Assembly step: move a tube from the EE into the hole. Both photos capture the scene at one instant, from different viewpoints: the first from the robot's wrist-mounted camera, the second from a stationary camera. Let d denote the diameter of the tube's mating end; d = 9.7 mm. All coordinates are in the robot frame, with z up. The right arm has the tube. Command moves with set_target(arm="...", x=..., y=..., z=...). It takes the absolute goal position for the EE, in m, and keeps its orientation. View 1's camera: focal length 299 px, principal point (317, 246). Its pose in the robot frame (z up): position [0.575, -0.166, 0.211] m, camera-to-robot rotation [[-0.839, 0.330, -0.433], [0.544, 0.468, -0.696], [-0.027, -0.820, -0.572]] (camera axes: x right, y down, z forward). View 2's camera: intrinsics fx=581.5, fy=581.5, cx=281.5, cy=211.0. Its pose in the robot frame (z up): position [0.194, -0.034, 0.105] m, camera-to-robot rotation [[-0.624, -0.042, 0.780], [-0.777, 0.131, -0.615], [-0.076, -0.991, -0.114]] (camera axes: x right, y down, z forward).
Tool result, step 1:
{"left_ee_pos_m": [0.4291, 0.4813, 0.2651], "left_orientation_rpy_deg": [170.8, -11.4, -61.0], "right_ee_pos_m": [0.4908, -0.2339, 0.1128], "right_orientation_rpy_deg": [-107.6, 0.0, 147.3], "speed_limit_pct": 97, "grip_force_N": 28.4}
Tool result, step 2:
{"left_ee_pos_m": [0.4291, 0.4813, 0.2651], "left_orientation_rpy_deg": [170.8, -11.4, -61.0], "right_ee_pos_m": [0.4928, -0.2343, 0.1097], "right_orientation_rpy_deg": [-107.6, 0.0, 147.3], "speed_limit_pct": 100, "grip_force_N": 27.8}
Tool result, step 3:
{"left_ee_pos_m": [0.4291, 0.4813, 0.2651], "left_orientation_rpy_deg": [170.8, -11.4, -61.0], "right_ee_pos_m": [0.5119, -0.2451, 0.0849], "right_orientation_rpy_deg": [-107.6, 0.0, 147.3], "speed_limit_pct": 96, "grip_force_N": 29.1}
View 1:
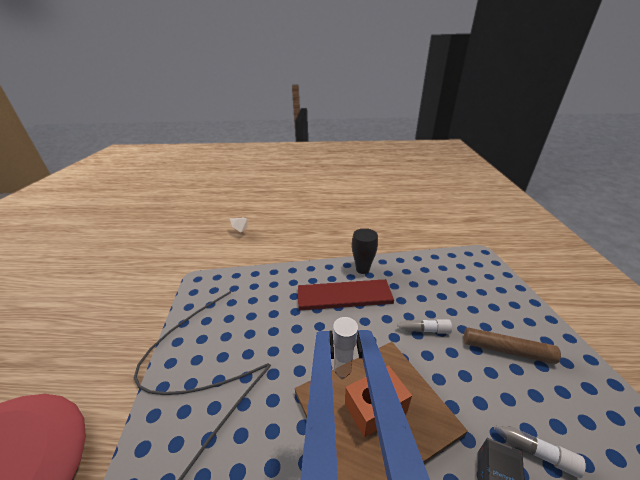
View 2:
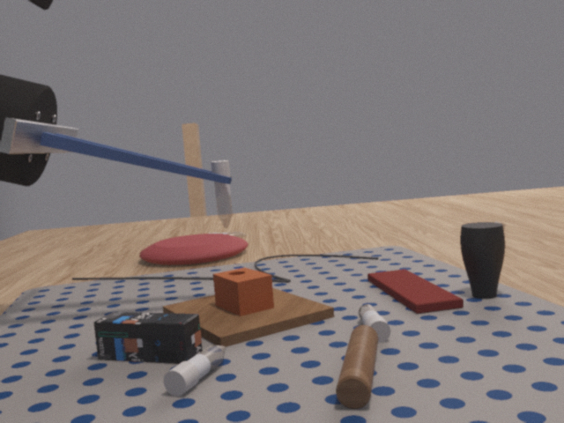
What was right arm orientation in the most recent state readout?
[-107.6, 0.0, 147.3]
